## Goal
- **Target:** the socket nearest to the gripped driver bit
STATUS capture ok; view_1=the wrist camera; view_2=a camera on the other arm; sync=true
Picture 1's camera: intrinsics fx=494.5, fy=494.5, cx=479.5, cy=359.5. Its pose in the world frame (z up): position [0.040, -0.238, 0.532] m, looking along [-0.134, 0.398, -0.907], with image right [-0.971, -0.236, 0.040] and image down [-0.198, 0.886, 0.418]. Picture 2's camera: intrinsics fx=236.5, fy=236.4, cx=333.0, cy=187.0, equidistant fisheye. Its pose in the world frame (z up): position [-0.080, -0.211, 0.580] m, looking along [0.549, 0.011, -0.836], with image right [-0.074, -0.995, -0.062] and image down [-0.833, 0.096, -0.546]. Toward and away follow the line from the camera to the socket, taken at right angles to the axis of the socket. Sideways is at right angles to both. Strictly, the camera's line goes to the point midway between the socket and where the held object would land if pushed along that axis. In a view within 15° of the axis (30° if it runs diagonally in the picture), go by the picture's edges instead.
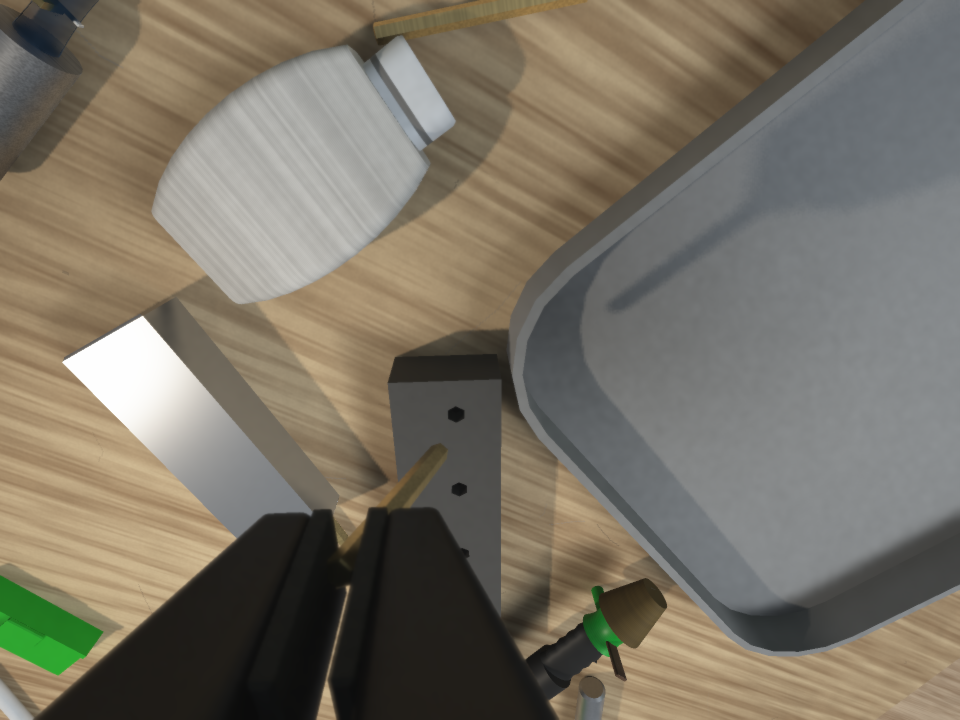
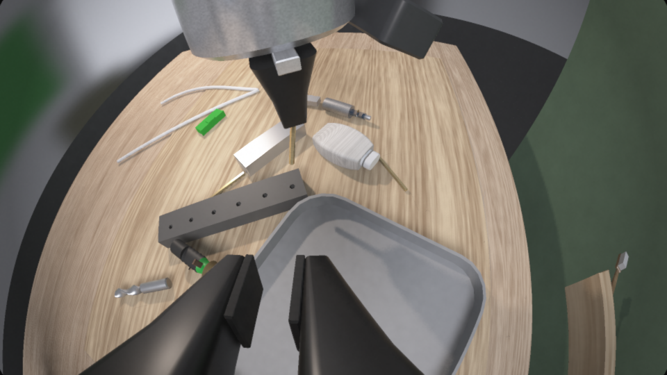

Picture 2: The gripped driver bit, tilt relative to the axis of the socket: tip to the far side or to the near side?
near side

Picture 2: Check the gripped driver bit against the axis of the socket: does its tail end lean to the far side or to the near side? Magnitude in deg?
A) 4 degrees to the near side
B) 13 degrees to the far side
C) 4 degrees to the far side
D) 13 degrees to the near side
B

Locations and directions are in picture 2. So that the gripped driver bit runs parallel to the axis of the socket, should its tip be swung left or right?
right

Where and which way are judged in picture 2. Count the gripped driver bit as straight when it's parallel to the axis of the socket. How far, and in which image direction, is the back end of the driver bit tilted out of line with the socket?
16° to the right

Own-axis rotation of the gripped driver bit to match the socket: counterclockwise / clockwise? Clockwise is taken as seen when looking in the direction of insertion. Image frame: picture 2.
counterclockwise

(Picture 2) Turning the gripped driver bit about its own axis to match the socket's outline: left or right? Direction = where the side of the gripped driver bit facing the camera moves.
right

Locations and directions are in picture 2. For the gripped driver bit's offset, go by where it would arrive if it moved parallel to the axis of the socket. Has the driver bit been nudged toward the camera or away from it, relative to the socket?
Away from it
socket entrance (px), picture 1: (456, 414)
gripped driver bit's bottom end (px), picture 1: (439, 451)
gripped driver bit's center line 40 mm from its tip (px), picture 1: (352, 557)
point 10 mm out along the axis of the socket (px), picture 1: (455, 436)
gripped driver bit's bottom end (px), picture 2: (291, 163)
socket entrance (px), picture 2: (292, 186)
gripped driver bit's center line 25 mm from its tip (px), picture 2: (292, 133)
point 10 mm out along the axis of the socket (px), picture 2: (289, 179)
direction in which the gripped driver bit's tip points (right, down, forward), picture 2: [-0.12, 0.77, 0.62]
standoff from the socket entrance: 23 mm
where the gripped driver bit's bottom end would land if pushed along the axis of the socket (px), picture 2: (297, 181)
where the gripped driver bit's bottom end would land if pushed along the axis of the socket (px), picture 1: (442, 396)

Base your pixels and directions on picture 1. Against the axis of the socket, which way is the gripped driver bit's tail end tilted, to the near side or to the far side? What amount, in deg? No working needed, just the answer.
near side, 15 degrees

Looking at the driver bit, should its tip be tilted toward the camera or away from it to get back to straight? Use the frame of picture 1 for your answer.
toward
